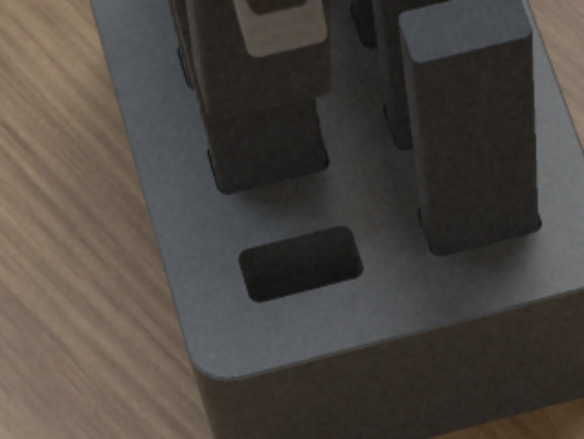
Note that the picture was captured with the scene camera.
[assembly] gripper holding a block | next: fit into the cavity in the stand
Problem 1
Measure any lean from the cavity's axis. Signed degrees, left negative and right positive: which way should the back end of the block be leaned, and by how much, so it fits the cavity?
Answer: -3°
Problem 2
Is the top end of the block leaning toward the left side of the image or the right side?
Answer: Right side
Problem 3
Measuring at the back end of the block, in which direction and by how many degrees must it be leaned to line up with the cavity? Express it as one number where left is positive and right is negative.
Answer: +3°
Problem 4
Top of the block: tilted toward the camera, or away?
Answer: Toward
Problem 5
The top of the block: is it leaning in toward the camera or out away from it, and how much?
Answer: In toward the camera, 16 degrees
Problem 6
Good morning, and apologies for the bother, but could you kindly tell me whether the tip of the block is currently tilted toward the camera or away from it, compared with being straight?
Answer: Away
